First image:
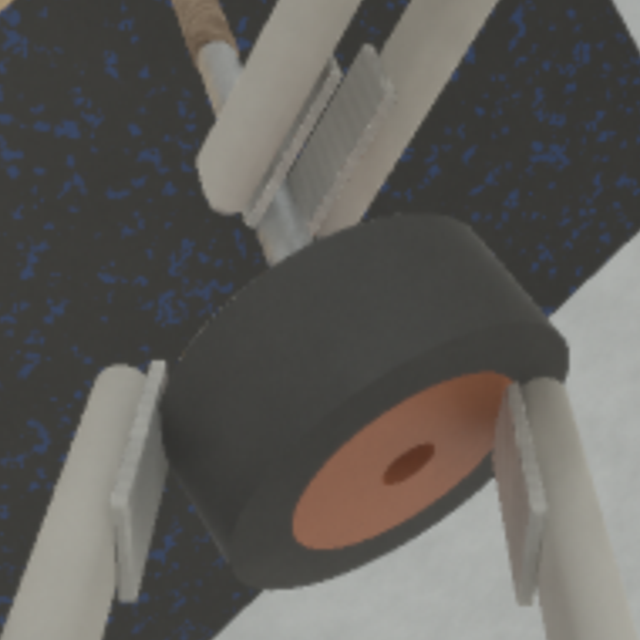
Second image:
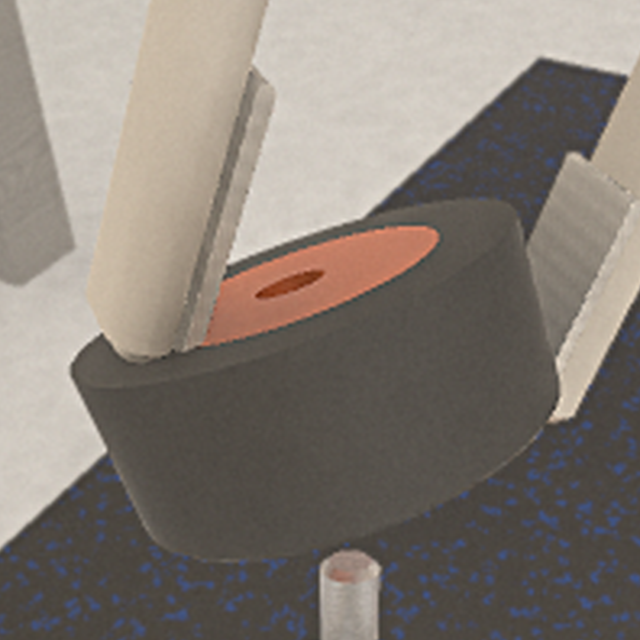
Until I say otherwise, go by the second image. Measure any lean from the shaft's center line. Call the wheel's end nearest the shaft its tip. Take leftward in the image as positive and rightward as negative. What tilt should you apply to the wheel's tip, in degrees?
20°
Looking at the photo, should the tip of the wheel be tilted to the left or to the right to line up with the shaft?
To the left.
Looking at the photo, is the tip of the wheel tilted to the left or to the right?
To the right.
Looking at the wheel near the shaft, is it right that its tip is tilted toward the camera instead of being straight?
Yes
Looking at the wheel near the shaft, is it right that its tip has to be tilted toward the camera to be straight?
No
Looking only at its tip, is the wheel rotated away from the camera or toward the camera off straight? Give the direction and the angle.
Toward the camera, 3°
